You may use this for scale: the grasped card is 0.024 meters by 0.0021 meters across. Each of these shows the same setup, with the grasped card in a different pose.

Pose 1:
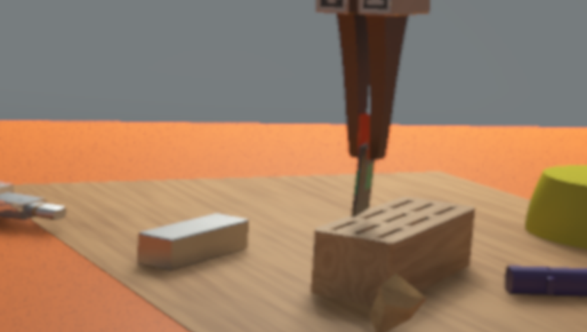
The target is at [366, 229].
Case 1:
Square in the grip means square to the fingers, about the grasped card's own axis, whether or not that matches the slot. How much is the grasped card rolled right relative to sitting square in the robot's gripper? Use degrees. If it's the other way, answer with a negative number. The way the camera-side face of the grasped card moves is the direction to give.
16.8
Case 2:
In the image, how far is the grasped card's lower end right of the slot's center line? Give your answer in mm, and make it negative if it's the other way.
-3
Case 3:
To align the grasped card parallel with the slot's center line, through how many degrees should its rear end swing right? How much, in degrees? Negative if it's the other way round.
-2.4
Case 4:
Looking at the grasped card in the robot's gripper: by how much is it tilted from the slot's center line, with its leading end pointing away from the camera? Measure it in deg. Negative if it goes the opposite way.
1.0
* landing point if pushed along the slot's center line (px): [359, 223]

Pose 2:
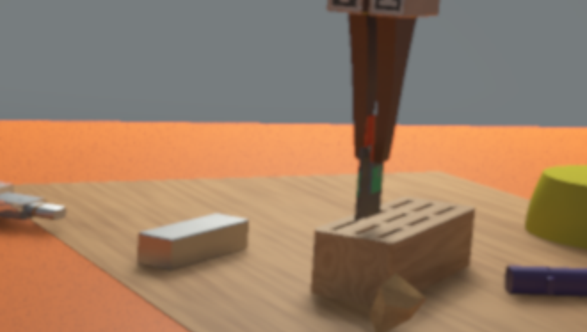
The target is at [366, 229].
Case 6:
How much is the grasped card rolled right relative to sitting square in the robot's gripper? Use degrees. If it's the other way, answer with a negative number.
4.4
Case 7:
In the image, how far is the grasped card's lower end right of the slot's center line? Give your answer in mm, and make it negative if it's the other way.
0
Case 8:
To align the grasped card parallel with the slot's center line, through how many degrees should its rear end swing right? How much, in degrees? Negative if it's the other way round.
0.0
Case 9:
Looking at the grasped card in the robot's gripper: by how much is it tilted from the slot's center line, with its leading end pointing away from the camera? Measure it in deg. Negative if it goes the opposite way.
0.1
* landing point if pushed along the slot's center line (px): [366, 229]

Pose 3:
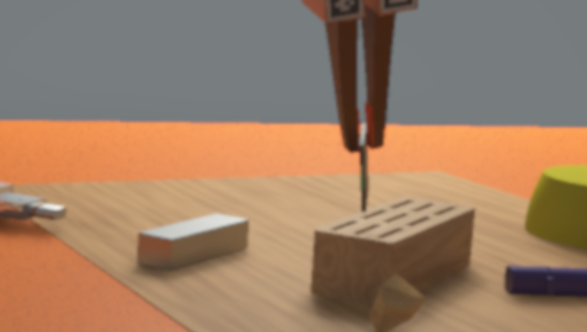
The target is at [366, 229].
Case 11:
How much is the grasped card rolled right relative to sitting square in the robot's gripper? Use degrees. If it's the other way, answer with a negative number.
-23.2
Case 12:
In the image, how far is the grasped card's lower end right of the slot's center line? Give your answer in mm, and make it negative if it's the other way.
-2
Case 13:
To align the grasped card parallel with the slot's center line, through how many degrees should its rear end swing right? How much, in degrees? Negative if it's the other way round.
5.6
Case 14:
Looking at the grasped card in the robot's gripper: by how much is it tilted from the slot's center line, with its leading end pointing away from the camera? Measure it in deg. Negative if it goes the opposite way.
14.9
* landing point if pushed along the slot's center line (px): [363, 228]

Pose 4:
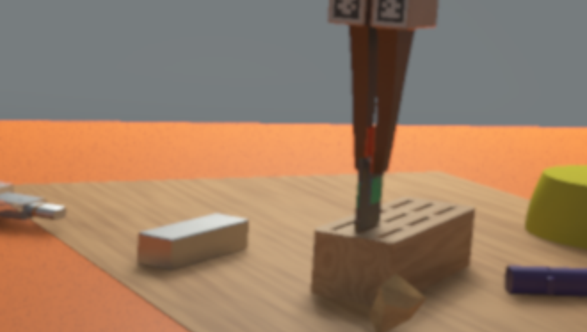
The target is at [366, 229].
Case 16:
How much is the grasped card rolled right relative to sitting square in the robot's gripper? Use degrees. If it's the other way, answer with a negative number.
0.0
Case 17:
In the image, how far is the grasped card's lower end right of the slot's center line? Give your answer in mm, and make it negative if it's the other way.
0
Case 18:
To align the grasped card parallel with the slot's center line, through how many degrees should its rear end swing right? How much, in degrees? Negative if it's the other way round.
0.0
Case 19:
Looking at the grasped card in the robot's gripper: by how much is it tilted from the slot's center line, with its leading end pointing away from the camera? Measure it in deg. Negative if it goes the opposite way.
0.0
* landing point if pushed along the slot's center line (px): [366, 229]
